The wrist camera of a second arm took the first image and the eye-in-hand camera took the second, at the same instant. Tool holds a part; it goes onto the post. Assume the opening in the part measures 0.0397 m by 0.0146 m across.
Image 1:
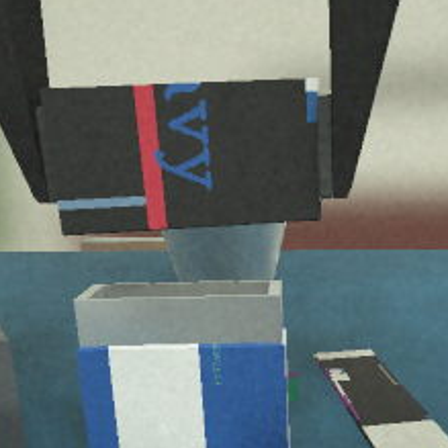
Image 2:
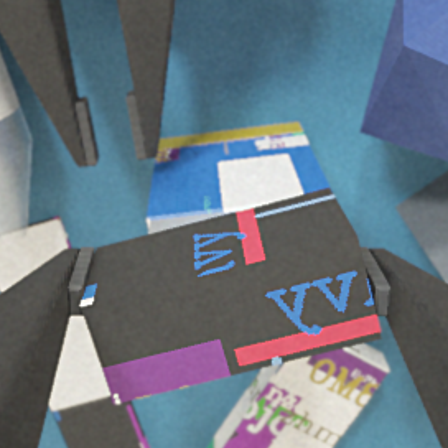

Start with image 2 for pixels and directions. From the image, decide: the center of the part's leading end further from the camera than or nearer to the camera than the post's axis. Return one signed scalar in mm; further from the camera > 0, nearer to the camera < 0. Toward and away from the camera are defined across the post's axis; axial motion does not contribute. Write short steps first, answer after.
Image 2: leading end at [224, 260], post at [247, 257]
Image 1: leading end at [194, 219], post at [182, 289]
Let g be the gap along the axis, d the offset away from image 2's camera, and s the offset to the right in image 2
s ≈ -4.3 mm
In image 2 it looks 0.0 mm out along the axis: 0.45 g + 0.89 d + 0.03 s = 0.0
In image 1 it looks 12.1 mm out along the axis: 0.97 g + 0.22 d + 0.04 s = 12.1
Solving: g = 14.3 mm, d = -7.1 mm
Answer: -7.1
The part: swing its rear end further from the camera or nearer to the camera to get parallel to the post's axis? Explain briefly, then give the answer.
Leading end at [224, 260]
20 mm back along its center line: [231, 315]
If it were straight, that would be at [230, 319]
The difference has a component of 4.1 px nearer to the camera
At about 5.8 px/mm, that's 4.1 / 5.8 = 0.7 mm
Its rear end leans asin(0.7 / 20) = 2° that way, so its leading end points further from the camera
Answer: further
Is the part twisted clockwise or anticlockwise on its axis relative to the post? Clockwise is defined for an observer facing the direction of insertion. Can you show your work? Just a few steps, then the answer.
Across its leading end, its midline runs from [111, 289] to [340, 231]
Matched to the post, that would run from [107, 274] to [342, 246]
So it's rolled about 8° anticlockwise
Answer: anticlockwise
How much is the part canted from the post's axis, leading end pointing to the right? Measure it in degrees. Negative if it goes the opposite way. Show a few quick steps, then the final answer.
Leading end at [224, 260]
20 mm back along its center line: [231, 315]
If it were straight, that would be at [230, 319]
The difference has a component of 1.4 px to the right
At about 6.53 px/mm, that's 1.4 / 6.53 = 0.2 mm
Its rear end leans asin(0.2 / 20) = 1° that way, so its leading end points to the left
Answer: -1
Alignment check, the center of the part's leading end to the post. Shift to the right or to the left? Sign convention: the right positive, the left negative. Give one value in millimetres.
+4.3
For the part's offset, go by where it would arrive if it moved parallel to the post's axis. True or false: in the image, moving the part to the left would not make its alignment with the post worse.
False
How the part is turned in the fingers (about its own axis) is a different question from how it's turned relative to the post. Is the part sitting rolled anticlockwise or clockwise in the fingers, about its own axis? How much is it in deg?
anticlockwise, 15°
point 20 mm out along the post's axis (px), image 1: [173, 183]
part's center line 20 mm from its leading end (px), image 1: [183, 98]
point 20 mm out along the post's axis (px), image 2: [255, 308]
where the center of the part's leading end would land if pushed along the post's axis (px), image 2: [221, 228]
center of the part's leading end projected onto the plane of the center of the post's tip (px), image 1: [200, 297]
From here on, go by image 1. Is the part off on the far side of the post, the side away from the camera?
No
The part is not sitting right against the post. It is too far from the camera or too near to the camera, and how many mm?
Too near to the camera, by 7.5 mm.
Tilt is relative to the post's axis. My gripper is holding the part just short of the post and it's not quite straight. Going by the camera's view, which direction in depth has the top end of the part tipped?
Toward the camera
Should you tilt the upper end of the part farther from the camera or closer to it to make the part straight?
farther
